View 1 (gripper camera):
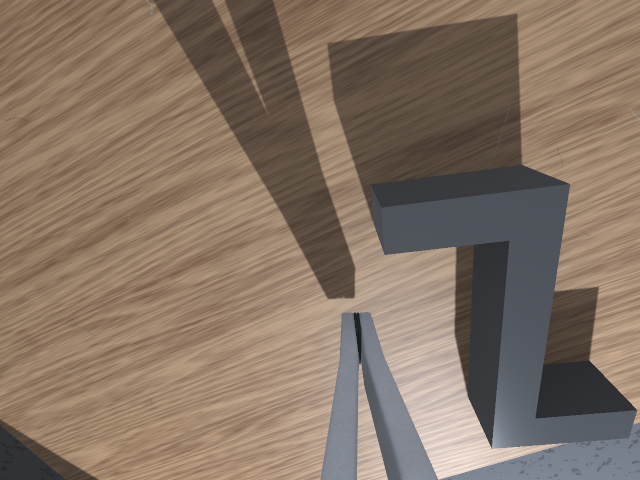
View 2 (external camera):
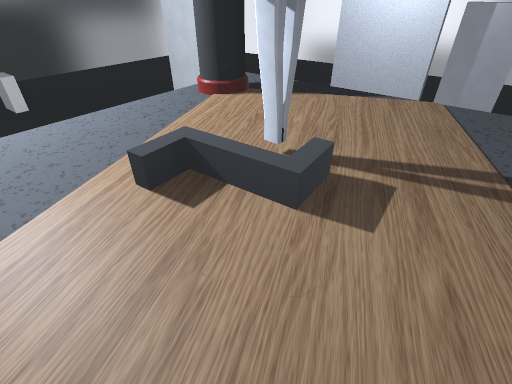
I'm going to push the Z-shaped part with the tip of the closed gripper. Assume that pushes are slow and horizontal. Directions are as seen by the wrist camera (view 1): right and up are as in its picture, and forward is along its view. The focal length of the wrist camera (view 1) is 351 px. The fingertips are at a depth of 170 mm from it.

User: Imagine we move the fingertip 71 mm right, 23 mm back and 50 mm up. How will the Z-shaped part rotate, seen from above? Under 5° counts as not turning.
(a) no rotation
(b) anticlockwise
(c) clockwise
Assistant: c

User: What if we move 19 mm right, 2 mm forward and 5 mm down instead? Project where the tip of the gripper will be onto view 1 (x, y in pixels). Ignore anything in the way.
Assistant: [394, 336]
